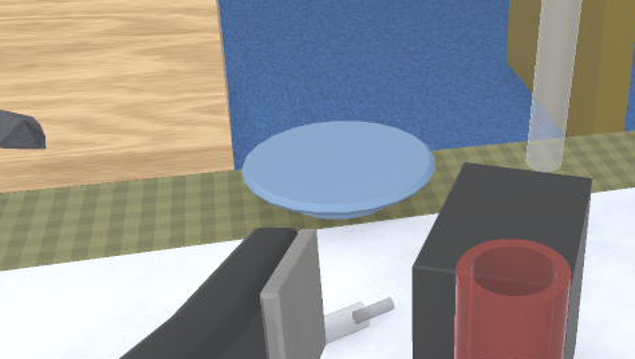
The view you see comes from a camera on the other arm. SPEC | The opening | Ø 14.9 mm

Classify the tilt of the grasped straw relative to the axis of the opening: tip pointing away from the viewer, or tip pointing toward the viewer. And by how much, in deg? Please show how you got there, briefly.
If it were straight, the grasped straw would be seen about 62° from end-on
It's seen about 57° from end-on
Its top leans 62 - 57 = 5° toward the viewer, so its tip points away from the viewer
Answer: Away, 5 degrees
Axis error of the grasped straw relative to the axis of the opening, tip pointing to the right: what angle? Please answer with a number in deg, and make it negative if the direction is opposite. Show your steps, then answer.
Tip at (543, 162)
20 mm back along its center line: (556, 45)
If it were straight, that would be at (552, 40)
The difference has a component of 4.5 px to the right
At about 6.93 px/mm, that's 4.5 / 6.93 = 0.6 mm
Its top leans asin(0.6 / 20) = 2° that way, so its tip points to the left
Answer: -2
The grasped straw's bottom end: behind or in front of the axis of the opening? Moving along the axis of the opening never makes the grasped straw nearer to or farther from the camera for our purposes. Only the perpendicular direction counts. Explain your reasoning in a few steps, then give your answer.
Tip at (543, 162), opening at (513, 270)
Gap along the axis ≈ 24.0 mm
Pushed straight in, it lands at (534, 288)
Its miss has a component of 16.8 px toward the viewer
Scale that way ≈ 3.43 px/mm
Offset = 16.8 / 3.43 = 4.9 mm
Answer: In front
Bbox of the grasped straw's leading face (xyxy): [526, 152, 561, 172]
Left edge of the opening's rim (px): (470, 267)
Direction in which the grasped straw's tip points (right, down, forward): [-0.09, 0.84, 0.53]
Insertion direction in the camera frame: [-0.06, 0.89, 0.46]
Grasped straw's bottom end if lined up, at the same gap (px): (521, 146)
